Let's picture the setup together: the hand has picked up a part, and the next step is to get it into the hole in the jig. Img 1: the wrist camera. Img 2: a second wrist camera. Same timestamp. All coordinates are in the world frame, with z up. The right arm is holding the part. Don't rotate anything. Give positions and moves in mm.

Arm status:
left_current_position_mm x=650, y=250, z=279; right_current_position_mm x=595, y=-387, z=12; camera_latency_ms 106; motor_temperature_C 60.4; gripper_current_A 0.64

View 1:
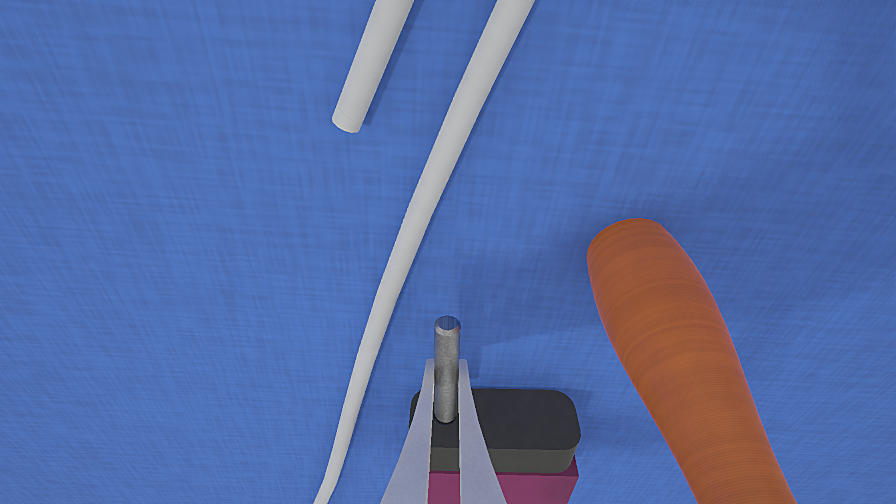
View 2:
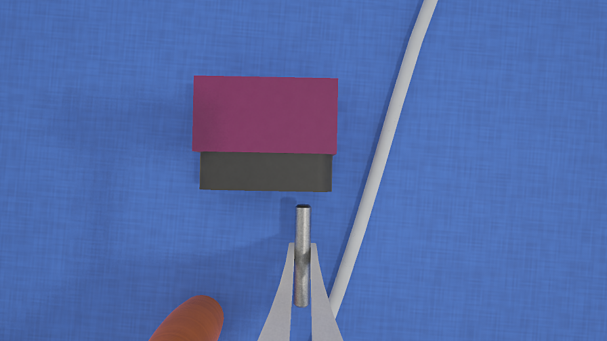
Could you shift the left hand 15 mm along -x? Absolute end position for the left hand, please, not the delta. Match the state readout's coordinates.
x=635, y=250, z=279
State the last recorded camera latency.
106 ms
